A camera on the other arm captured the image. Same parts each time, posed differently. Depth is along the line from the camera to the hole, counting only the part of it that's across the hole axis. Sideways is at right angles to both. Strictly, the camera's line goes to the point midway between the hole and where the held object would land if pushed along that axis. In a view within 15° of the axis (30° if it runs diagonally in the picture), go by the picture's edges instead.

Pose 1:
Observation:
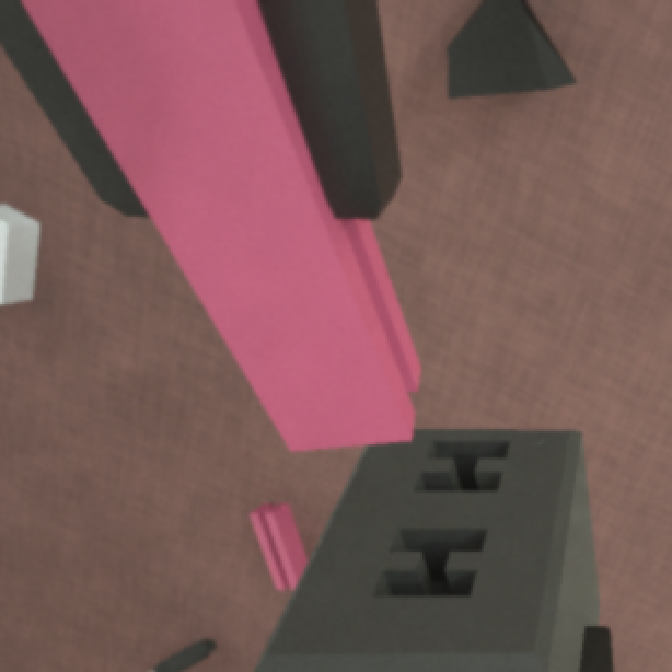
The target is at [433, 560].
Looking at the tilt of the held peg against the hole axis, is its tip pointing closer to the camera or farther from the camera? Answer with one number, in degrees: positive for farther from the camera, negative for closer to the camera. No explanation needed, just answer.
7

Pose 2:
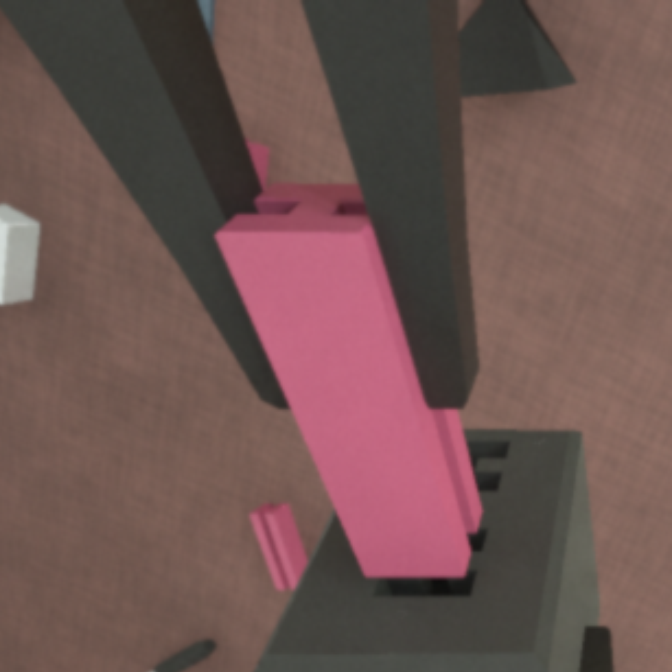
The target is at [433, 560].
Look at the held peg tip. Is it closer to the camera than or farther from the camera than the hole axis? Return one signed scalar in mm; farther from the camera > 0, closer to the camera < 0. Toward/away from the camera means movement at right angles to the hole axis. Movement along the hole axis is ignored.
0
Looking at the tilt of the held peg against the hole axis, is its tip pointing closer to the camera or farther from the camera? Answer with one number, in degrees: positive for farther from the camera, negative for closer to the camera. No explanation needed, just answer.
0

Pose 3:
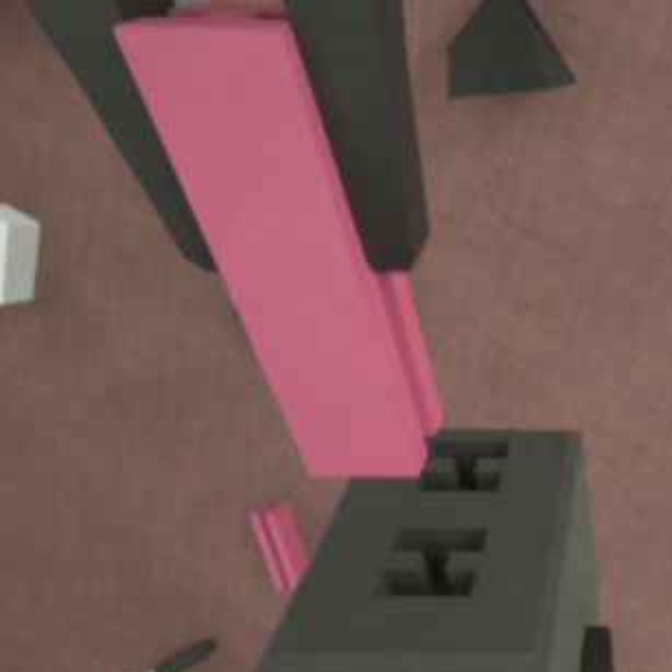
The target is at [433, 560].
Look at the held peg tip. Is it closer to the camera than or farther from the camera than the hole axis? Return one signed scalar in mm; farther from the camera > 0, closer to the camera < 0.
4
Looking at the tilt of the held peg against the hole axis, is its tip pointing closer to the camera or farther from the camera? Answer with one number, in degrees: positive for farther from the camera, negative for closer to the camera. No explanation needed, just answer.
-1

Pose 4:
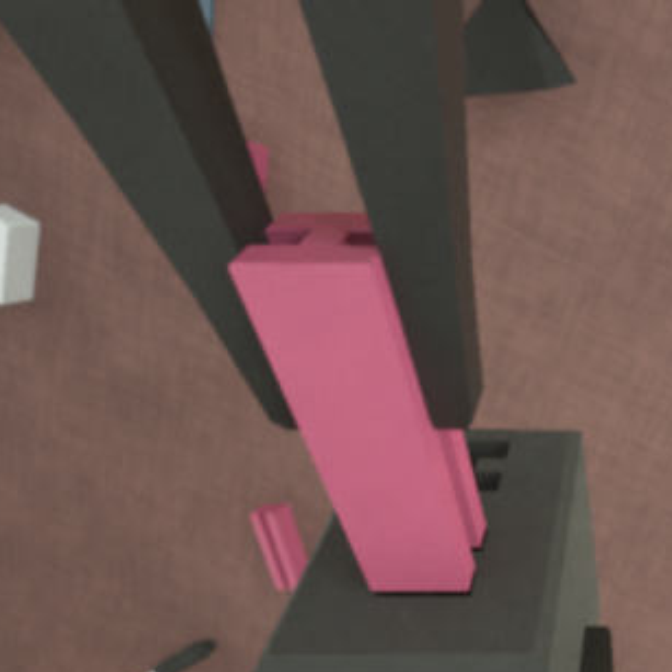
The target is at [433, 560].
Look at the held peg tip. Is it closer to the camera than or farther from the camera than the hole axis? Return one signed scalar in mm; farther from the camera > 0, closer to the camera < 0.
0
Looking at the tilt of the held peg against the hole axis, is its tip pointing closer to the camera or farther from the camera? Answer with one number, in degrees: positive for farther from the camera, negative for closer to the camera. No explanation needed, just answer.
0

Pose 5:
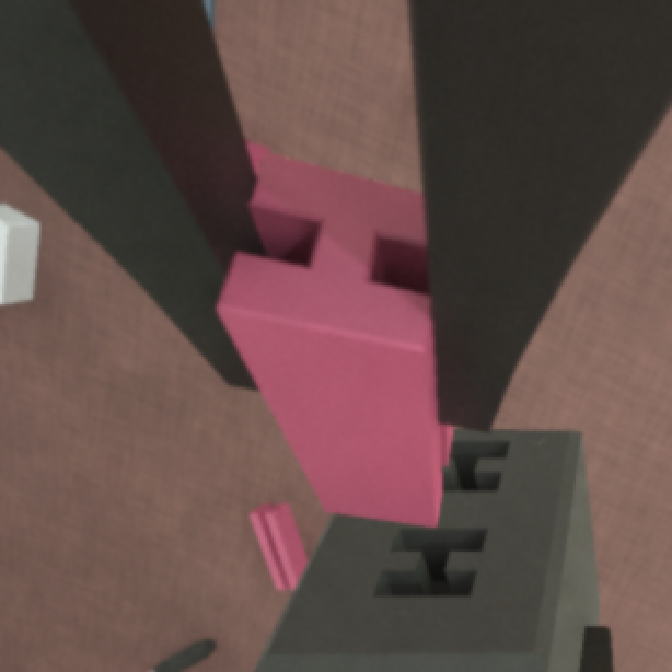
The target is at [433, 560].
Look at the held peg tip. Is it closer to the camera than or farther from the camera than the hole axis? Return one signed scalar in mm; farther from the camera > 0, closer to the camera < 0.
1
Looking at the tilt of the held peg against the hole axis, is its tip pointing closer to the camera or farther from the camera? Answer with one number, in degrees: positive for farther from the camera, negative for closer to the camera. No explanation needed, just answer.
33

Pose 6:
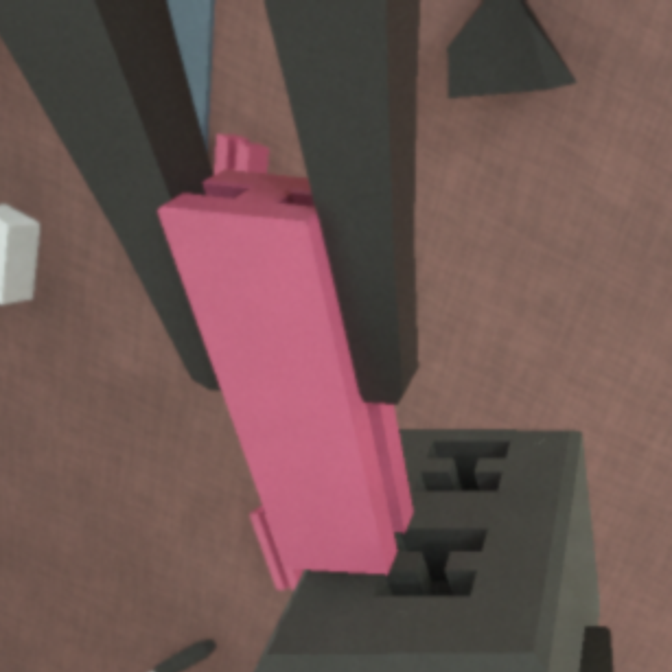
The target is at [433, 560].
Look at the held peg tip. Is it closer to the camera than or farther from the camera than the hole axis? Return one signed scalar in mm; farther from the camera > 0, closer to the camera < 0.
5
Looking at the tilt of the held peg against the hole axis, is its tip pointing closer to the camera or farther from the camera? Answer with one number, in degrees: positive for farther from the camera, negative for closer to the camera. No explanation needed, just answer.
0

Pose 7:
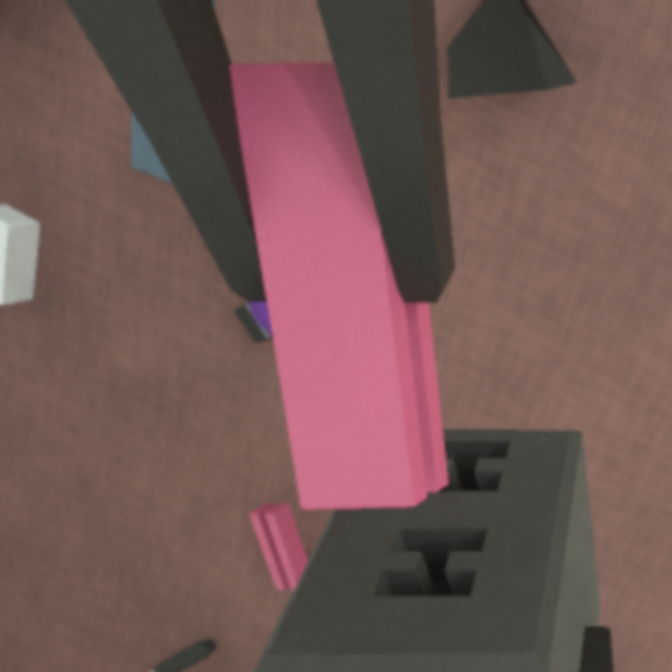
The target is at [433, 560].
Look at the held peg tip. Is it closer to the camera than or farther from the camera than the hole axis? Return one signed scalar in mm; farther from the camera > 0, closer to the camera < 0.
-2
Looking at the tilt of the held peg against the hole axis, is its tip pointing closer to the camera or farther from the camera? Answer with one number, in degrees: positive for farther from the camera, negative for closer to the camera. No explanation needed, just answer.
-27

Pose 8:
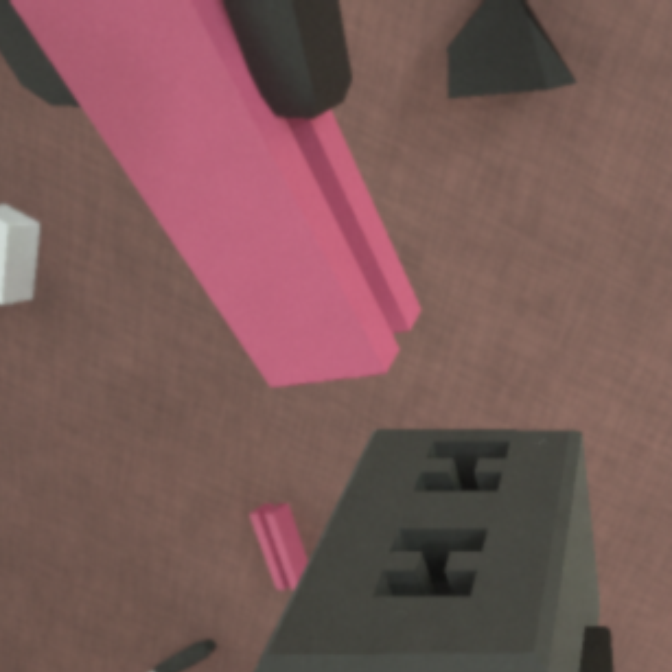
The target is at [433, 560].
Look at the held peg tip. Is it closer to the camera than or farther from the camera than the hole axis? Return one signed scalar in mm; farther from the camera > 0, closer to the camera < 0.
1
